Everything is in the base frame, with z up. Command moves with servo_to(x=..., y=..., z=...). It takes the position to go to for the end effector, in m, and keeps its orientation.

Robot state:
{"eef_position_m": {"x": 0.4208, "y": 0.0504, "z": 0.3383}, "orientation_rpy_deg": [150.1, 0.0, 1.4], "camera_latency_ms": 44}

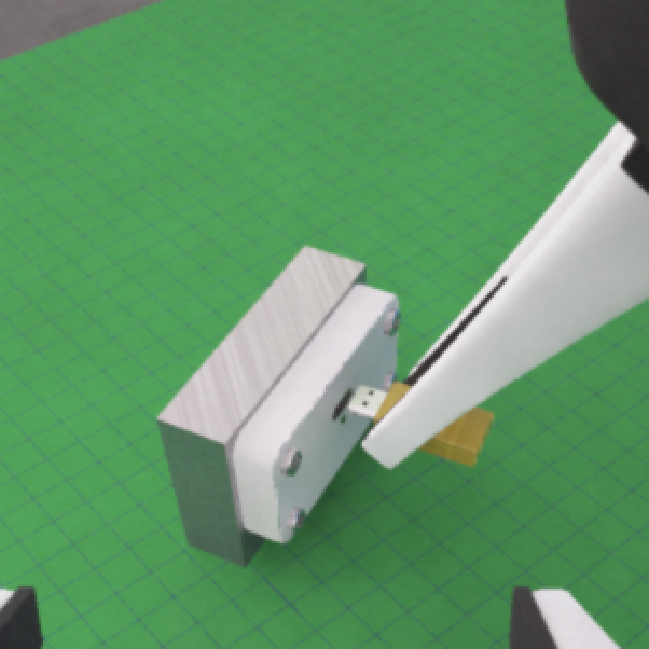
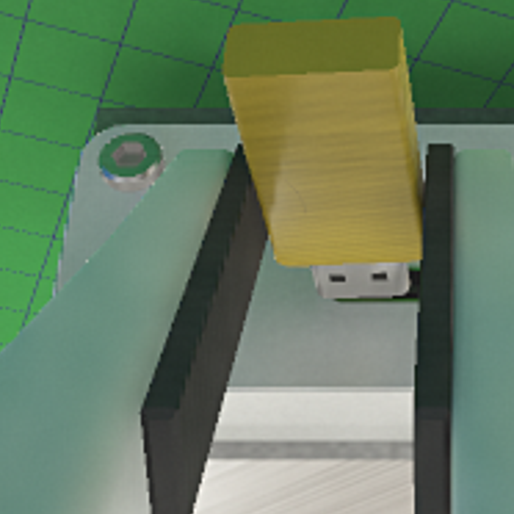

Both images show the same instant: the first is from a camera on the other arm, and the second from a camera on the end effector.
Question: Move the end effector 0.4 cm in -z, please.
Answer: servo_to(x=0.4208, y=0.0504, z=0.3343)
